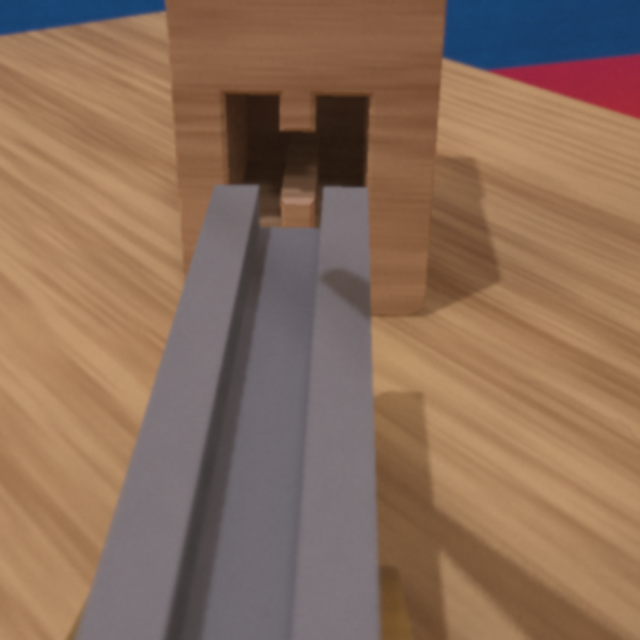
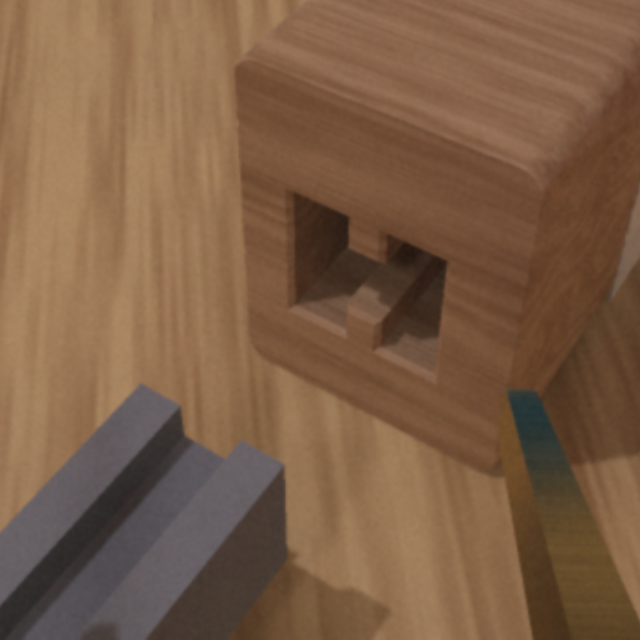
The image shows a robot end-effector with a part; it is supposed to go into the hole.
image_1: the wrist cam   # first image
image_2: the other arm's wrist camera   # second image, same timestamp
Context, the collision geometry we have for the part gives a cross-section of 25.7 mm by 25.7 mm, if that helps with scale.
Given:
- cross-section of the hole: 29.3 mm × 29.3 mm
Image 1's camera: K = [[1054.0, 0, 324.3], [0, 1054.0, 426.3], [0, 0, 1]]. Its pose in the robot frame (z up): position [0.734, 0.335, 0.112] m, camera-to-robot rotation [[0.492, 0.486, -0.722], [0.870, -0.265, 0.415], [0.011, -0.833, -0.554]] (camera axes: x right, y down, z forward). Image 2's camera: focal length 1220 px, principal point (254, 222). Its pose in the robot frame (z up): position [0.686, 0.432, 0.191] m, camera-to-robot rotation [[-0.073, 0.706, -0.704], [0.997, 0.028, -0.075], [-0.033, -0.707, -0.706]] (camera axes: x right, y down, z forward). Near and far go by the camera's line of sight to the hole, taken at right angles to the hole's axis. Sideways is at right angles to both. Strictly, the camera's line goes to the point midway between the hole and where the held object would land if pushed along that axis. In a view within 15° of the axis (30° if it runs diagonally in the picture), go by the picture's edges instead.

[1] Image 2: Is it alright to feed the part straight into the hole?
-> Yes. It's lined up and straight, so guide it straight in.
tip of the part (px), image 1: (291, 256)
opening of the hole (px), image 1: (297, 166)
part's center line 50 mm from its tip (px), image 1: (273, 411)
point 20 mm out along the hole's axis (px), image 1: (292, 202)
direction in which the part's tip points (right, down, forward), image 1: [0.02, -0.55, 0.83]
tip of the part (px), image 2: (215, 472)
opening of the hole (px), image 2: (362, 287)
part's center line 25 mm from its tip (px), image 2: (109, 599)
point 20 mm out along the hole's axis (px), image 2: (297, 364)
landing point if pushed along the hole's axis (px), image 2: (367, 291)
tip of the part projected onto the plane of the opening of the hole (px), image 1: (302, 168)
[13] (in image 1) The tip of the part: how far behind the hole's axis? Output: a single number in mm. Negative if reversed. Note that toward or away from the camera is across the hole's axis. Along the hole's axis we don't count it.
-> 0
